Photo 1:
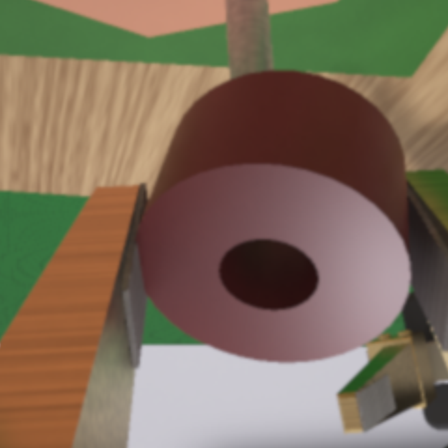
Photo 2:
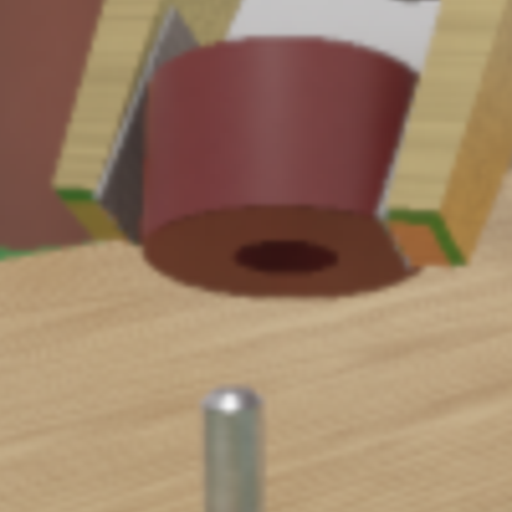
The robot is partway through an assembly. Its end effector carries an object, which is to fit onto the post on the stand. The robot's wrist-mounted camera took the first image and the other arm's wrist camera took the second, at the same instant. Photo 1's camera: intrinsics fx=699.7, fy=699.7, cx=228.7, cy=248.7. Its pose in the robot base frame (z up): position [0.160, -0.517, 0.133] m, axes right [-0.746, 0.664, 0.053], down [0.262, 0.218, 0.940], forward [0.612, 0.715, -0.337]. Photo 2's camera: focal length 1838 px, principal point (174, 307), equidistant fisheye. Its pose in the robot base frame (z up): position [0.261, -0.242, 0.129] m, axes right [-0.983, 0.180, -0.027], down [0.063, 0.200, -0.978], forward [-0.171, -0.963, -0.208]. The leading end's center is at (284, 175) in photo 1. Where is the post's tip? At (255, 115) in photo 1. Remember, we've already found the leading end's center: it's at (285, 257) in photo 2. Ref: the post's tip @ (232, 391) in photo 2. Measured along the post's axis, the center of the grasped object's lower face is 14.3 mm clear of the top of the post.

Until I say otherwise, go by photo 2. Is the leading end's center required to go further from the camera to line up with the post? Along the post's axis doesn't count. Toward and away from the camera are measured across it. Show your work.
Photo 2: leading end at (285, 257), post at (232, 391)
Photo 1: leading end at (284, 175), post at (255, 115)
Let g be the gap along the axis, d the offset away from photo 2's camera, and s the offset to the right in photo 2
s ≈ 6.3 mm
In photo 2 it looks 15.2 mm out along the axis: 0.97 g + 0.25 d = 15.2
In photo 1 it looks 8.7 mm out along the axis: 0.86 g - 0.46 d - 0.21 s = 8.7
Solving: g = 14.4 mm, d = 5.1 mm
Answer: no

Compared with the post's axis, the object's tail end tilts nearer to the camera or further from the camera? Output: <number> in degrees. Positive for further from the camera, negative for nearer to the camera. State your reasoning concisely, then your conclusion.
If it were straight, the object would be seen about 79° from end-on
It's seen about 109° from end-on
Its tail end leans 109 - 79 = 30° further from the camera, so its leading end points nearer to the camera
Answer: +30

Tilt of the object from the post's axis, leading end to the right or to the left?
left

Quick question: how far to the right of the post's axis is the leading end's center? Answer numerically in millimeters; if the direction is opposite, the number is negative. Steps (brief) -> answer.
Leading end at (285, 257), post at (232, 391)
Gap along the axis ≈ 14.3 mm
Pushed straight on, it lands at (287, 379)
Its miss has a component of 54.9 px to the right
Scale that way ≈ 8.69 px/mm
Offset = 54.9 / 8.69 = 6.3 mm
Answer: +6.3
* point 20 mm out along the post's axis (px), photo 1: (263, 232)
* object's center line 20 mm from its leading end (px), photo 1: (268, 274)
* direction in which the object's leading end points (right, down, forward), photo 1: [0.16, -0.68, 0.72]
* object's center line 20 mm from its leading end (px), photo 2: (288, 98)
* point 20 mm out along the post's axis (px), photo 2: (229, 217)
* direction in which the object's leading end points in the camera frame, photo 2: [-0.04, 0.95, -0.30]
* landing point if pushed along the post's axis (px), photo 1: (277, 87)

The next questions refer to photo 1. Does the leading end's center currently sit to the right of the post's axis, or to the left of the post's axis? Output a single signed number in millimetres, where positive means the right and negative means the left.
+3.7
